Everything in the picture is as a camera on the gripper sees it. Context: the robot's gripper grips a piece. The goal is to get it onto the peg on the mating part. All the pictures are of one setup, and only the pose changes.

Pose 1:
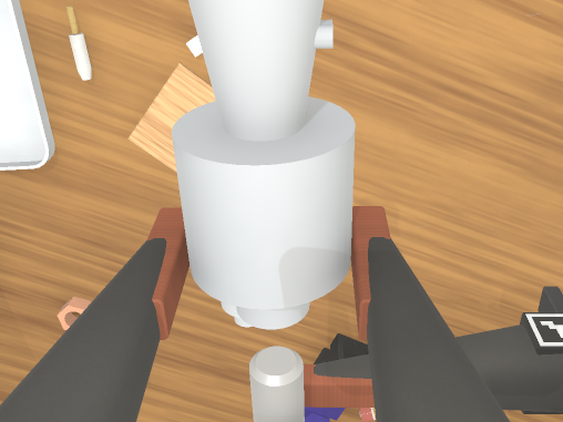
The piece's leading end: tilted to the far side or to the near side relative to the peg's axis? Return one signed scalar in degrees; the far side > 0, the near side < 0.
0
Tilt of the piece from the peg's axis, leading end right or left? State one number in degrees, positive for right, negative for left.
0
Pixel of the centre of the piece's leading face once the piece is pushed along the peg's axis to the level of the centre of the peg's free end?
(275, 360)
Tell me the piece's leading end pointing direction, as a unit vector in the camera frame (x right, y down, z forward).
[0.03, 0.86, 0.51]

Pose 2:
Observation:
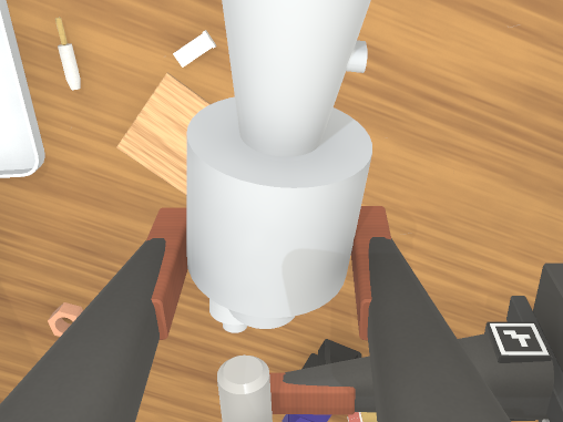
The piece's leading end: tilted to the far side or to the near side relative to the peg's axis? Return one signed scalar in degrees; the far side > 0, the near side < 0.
7
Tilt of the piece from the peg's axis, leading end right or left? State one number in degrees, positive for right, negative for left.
-7
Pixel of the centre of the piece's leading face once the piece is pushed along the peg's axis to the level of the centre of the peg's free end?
(267, 371)
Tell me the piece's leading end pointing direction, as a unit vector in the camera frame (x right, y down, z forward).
[-0.09, 0.80, 0.59]

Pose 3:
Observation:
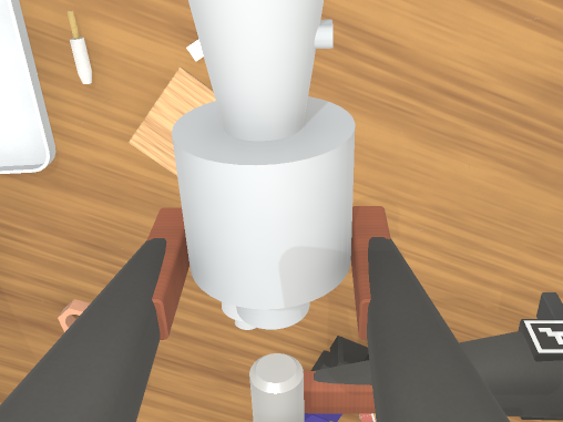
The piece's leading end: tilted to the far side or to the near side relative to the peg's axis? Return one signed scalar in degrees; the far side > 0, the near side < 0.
0
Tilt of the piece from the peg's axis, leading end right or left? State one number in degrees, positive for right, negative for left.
0
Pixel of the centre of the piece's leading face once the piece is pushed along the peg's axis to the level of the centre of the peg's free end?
(276, 367)
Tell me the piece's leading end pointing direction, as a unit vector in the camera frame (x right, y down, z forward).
[0.03, 0.86, 0.51]

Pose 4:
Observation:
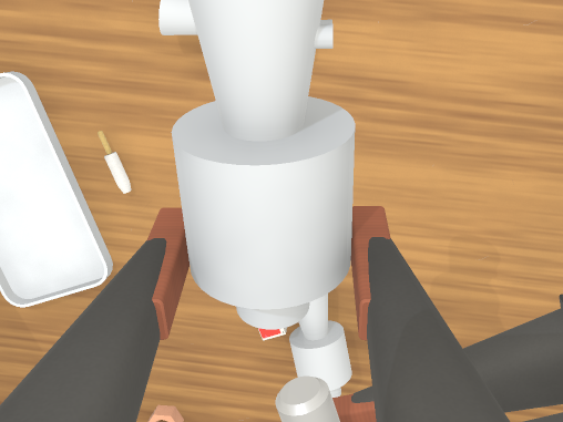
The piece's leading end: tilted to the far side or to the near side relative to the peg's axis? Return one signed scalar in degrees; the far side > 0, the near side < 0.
12
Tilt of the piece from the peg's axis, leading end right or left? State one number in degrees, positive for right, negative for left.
-13
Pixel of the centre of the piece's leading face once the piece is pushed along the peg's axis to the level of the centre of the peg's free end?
(300, 382)
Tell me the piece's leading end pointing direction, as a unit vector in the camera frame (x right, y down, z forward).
[0.03, 0.86, 0.51]

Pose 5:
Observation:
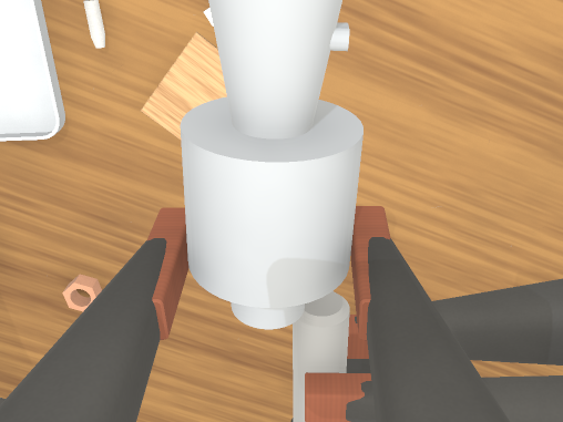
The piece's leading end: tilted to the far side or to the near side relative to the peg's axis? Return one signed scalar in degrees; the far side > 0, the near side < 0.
-1
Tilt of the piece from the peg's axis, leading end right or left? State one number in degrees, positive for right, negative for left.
-3
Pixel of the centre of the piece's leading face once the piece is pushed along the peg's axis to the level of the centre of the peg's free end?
(268, 307)
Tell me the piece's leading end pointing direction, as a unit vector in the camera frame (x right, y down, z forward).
[-0.03, 0.87, 0.50]

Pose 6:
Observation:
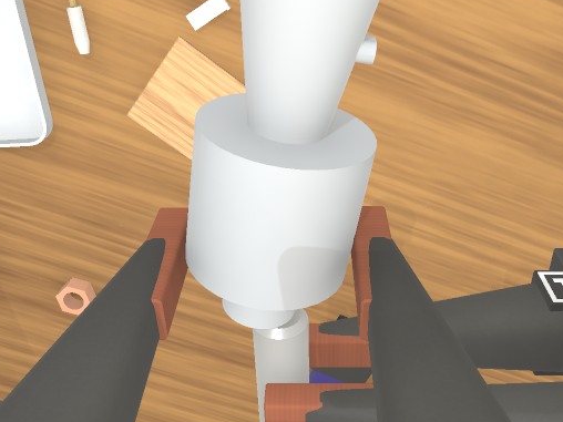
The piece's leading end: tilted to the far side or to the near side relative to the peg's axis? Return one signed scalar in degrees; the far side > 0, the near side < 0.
1
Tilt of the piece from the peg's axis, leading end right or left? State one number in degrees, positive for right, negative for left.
-10
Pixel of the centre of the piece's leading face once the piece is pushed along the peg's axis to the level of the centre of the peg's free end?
(259, 318)
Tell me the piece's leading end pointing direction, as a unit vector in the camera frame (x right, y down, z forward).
[-0.14, 0.85, 0.51]
